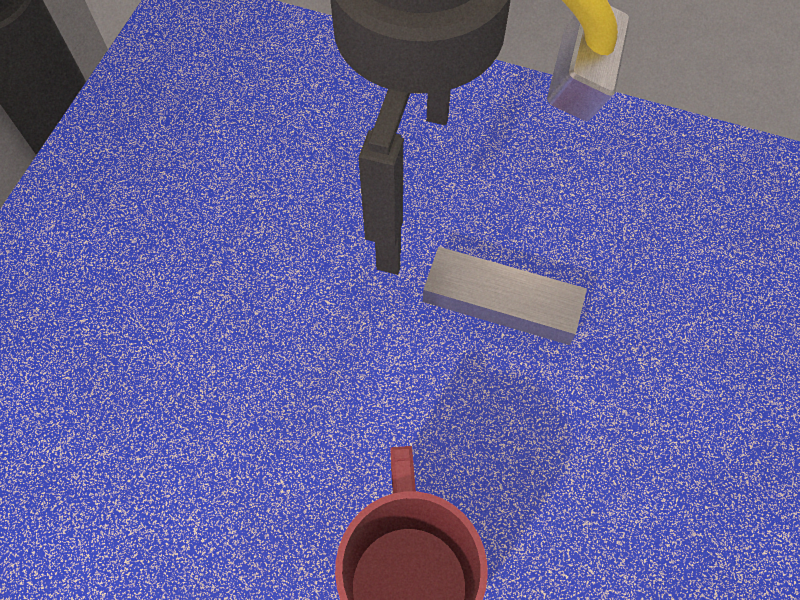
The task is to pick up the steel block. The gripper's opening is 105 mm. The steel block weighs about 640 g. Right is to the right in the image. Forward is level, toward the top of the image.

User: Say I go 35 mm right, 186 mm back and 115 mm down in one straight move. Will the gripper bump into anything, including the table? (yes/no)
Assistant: yes
